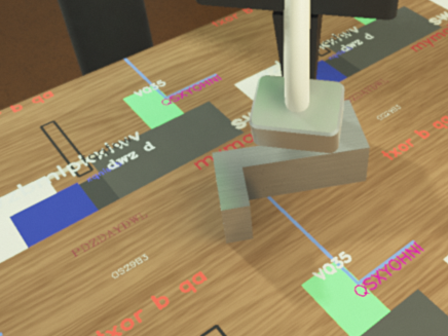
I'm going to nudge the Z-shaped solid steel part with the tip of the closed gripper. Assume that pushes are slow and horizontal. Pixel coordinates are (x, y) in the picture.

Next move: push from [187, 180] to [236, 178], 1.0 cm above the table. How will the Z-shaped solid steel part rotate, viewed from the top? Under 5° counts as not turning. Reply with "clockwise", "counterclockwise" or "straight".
straight
